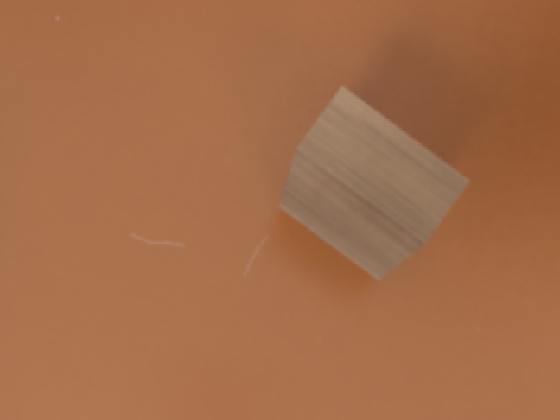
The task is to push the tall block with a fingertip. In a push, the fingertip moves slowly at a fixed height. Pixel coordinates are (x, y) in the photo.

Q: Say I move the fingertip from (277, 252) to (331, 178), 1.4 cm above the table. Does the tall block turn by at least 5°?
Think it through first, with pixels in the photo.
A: In the photo, it goes mostly up.
The center of mass is at (363, 195). Projected to the push's height, it's at (354, 208).
The push's line passes left of the center of mass.
Pushing up, left of the center of mass, turns it clockwise.
Answer: Yes
